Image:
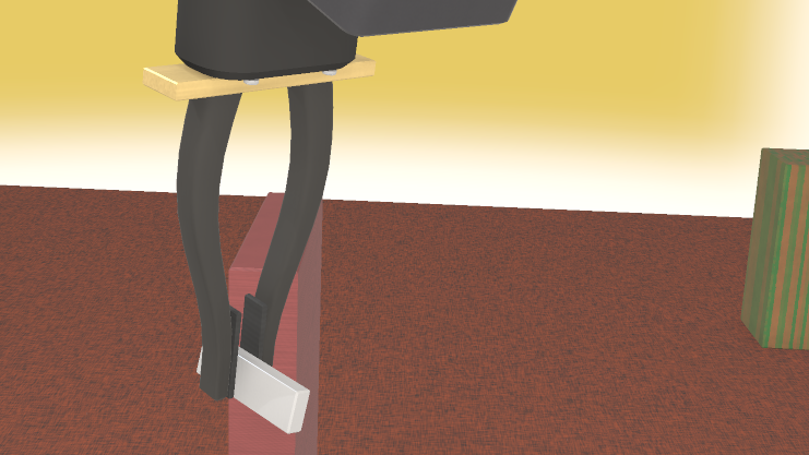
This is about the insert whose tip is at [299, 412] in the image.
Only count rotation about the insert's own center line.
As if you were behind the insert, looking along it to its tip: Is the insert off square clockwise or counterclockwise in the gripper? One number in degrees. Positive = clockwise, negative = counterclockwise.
-12
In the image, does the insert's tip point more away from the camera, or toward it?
Toward
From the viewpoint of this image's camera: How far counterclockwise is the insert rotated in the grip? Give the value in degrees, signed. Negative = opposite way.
-12
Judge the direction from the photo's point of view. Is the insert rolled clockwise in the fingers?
Yes
